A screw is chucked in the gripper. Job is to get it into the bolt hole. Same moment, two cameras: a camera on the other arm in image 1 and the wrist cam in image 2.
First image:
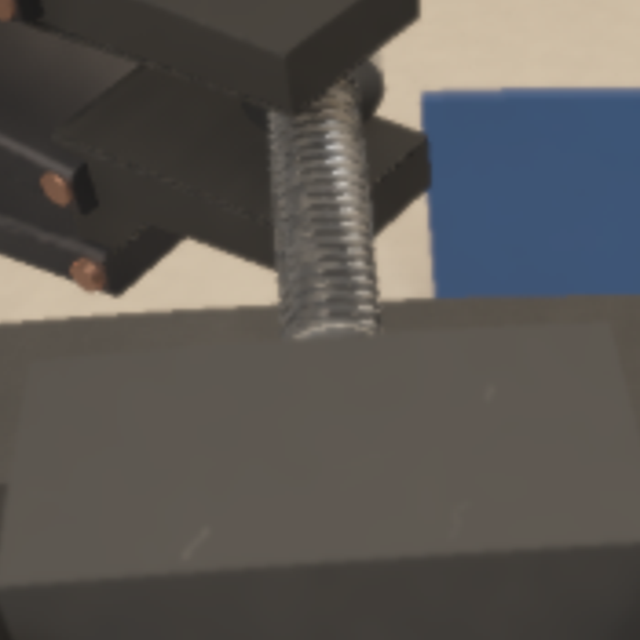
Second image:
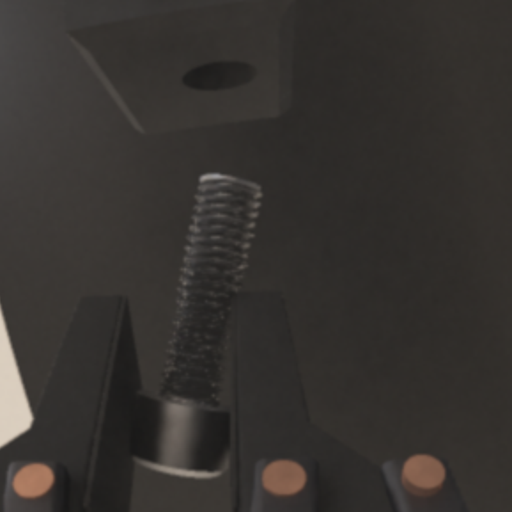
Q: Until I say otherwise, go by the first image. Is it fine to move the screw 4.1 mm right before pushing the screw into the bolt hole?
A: Not yet. That move goes the wrong way. Swing the screw's back end 2.4 degrees right and 17.9 degrees away from the camera, pivoting on its tip. Move the screw 4.1 mm left. Then push it straight in.
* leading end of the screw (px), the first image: (334, 356)
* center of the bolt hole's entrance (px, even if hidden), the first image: (292, 483)
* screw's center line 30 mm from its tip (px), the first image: (314, 118)
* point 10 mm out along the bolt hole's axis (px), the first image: (290, 404)
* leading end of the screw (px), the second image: (231, 183)
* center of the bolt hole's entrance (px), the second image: (219, 76)
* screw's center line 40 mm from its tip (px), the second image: (180, 441)
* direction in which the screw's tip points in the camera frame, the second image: [0.19, -0.98, -0.04]
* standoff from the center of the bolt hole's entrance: 16.1 mm
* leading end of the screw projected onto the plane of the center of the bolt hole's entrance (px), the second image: (220, 86)
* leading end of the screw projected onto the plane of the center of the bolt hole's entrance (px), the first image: (339, 477)
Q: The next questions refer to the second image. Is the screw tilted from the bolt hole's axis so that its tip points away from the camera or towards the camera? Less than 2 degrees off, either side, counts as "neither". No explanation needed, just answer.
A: neither
